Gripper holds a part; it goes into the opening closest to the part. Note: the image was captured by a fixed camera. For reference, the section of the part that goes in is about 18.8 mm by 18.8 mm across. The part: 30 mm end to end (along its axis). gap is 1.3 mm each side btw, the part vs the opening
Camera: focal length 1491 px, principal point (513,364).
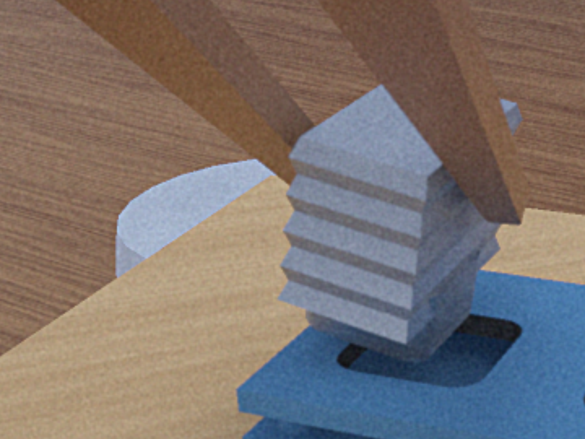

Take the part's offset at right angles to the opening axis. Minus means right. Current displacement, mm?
6 mm
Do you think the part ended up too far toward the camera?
No
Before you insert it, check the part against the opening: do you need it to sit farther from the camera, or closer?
Closer
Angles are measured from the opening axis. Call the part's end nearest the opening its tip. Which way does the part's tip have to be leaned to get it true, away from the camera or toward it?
Toward
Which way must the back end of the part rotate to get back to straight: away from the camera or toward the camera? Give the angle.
Away from the camera, 5°
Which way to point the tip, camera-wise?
Toward the camera.
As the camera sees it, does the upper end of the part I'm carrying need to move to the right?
No
